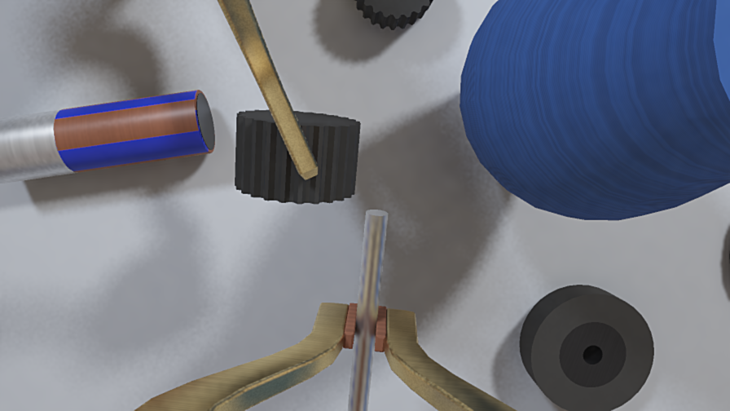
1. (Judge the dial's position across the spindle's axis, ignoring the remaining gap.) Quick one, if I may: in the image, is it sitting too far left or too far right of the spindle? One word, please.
left

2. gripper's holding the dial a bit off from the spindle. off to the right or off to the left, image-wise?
to the left

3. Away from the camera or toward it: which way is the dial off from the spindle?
away
